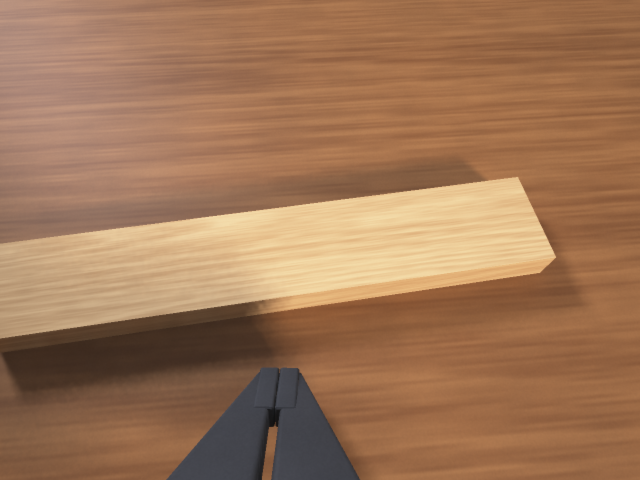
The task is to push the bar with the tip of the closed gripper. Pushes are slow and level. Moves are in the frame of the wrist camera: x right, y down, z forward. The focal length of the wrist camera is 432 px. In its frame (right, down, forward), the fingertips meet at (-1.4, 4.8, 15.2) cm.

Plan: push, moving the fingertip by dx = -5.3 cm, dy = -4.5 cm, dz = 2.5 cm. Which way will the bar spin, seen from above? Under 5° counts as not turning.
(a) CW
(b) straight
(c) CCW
a

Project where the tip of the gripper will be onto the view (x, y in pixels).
(155, 247)

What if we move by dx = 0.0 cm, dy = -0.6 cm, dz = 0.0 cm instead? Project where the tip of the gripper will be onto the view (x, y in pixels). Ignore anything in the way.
(280, 358)

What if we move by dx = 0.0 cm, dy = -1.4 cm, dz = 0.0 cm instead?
(280, 337)

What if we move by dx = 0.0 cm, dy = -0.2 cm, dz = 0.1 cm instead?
(280, 370)

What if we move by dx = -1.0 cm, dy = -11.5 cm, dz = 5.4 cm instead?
(270, 100)
